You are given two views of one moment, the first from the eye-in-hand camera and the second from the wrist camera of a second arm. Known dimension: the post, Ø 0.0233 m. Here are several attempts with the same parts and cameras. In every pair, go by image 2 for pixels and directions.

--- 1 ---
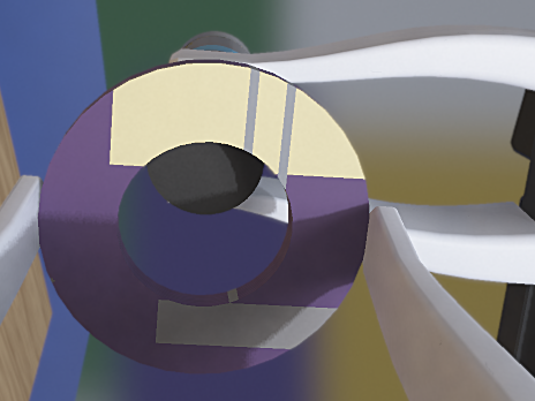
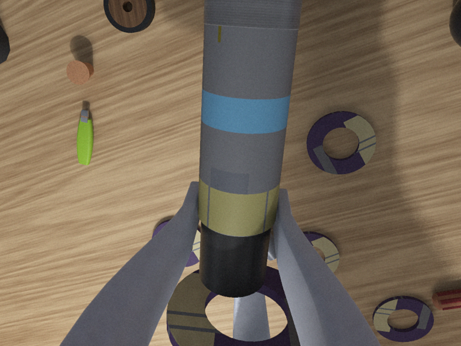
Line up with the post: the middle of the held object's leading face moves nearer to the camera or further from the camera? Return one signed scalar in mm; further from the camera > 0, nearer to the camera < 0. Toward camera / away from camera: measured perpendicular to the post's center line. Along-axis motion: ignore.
0.5
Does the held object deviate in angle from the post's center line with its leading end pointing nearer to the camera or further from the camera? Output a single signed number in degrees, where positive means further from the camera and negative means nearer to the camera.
5
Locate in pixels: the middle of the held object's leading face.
x=246, y=307
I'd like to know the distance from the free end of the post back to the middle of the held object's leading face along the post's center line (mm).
14.3 mm

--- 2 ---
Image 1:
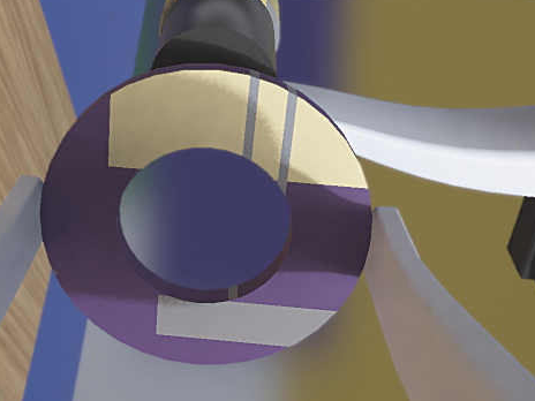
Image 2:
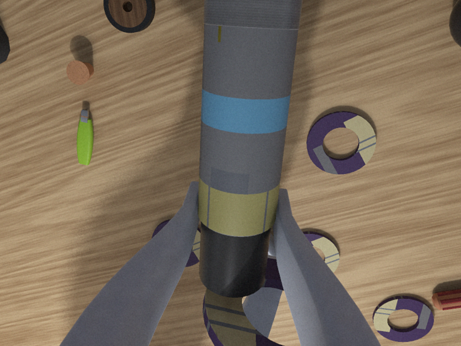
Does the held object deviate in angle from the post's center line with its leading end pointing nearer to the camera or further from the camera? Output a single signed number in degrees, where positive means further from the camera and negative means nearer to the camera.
2
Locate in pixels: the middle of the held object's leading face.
x=282, y=309
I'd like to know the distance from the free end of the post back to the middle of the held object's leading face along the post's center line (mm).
13.5 mm

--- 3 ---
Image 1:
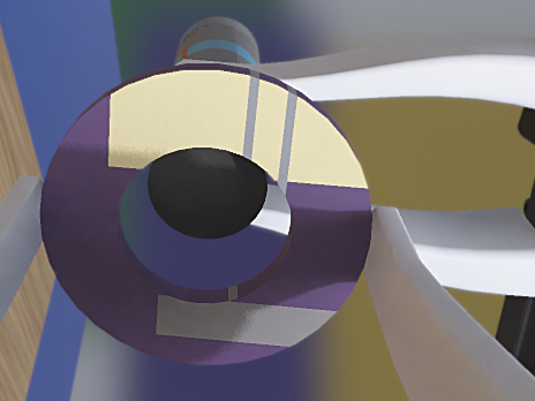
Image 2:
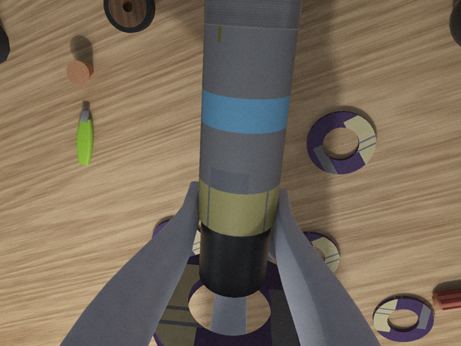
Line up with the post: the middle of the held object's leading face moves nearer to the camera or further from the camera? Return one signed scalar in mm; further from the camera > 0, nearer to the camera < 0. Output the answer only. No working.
0.0
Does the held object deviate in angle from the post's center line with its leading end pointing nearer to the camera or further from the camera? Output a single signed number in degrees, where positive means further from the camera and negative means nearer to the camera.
0
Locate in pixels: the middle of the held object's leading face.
x=230, y=299
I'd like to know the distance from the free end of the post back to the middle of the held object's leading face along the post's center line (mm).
12.1 mm

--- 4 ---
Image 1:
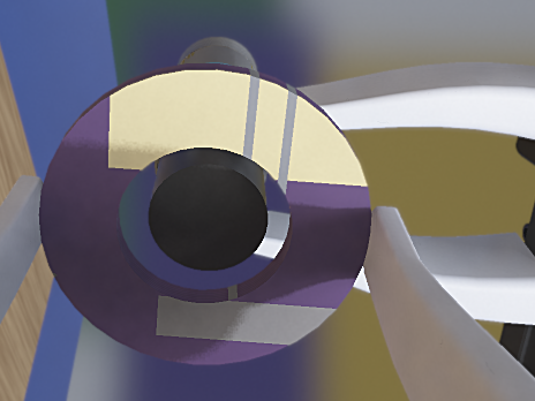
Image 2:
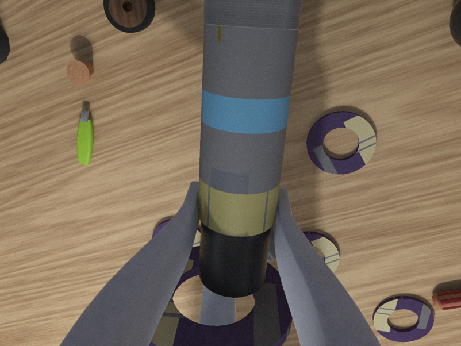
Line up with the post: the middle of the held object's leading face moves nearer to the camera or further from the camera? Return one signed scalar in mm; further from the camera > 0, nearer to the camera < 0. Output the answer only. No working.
-0.9
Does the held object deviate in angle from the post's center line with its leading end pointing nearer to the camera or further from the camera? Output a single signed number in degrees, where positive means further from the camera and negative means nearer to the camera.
1
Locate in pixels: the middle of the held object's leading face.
x=214, y=291
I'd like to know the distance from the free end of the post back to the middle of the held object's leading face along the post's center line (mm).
9.9 mm

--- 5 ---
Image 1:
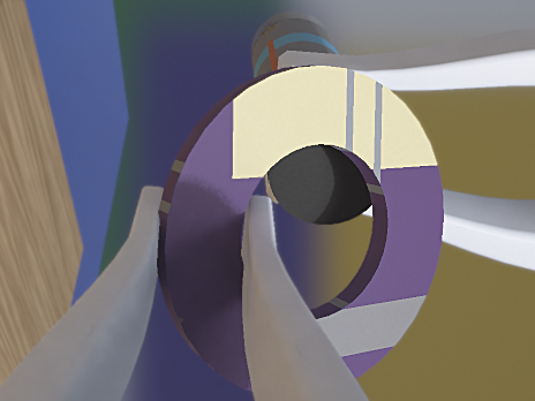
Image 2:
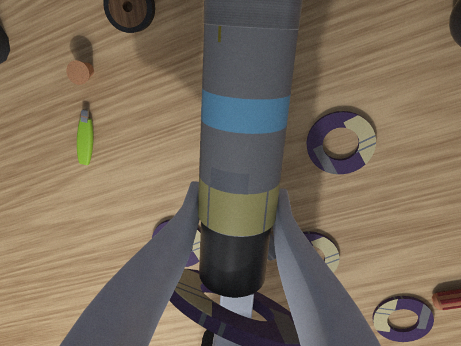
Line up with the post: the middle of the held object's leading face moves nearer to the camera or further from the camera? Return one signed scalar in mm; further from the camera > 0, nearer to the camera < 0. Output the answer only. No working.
-5.9
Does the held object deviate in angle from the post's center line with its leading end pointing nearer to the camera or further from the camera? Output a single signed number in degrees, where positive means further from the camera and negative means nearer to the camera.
29
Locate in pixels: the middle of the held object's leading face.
x=237, y=300
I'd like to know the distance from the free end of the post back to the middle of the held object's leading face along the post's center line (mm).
17.7 mm
